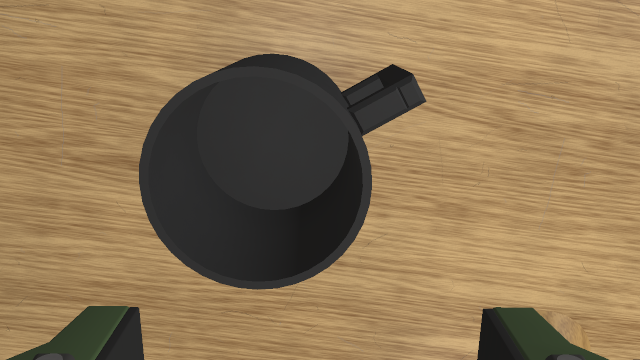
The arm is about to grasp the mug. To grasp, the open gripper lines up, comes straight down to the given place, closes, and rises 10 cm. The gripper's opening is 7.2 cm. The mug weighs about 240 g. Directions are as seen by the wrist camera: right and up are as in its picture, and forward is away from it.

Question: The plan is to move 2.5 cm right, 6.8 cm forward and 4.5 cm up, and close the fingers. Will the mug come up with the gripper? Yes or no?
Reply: No

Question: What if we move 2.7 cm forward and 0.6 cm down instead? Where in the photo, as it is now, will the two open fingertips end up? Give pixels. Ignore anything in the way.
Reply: (177, 329) and (447, 330)

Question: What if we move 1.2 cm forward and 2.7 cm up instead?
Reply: (159, 205) and (463, 207)

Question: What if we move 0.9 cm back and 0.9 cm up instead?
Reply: (126, 305) and (490, 307)
